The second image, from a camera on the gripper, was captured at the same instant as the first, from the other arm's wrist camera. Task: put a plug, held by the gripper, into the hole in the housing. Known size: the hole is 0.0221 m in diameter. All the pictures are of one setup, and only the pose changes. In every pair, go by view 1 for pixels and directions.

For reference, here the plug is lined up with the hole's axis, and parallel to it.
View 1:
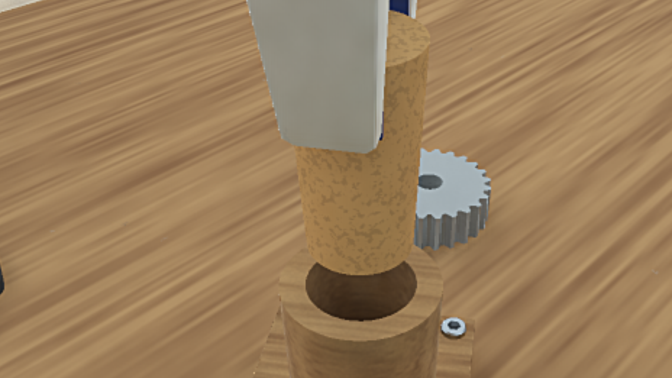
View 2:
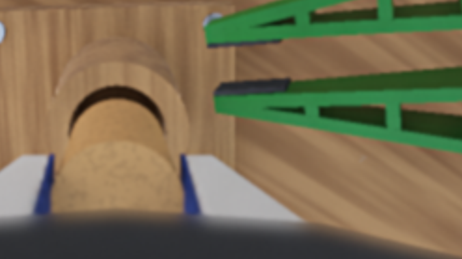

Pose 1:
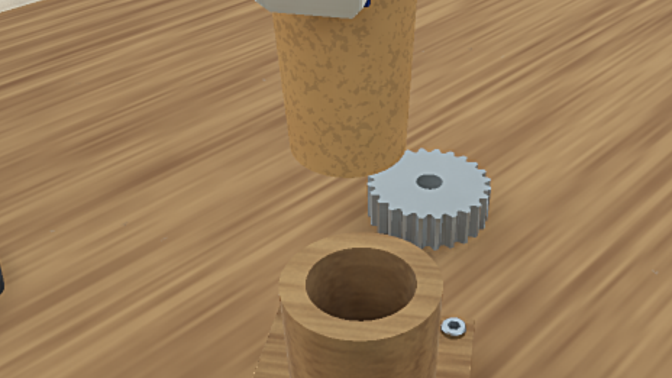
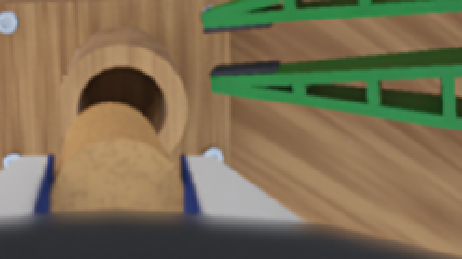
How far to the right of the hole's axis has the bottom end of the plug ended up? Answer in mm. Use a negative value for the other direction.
-2
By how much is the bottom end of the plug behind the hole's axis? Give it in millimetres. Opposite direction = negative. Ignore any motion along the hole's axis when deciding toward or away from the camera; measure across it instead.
3
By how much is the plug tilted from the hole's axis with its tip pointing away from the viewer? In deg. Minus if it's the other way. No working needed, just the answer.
2
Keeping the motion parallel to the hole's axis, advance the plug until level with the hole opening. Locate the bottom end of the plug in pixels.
[352, 272]
